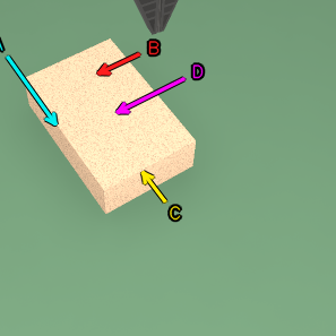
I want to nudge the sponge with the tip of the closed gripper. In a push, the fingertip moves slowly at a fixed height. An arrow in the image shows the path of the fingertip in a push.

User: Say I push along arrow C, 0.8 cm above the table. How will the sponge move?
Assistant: It slides along with almost no turn.
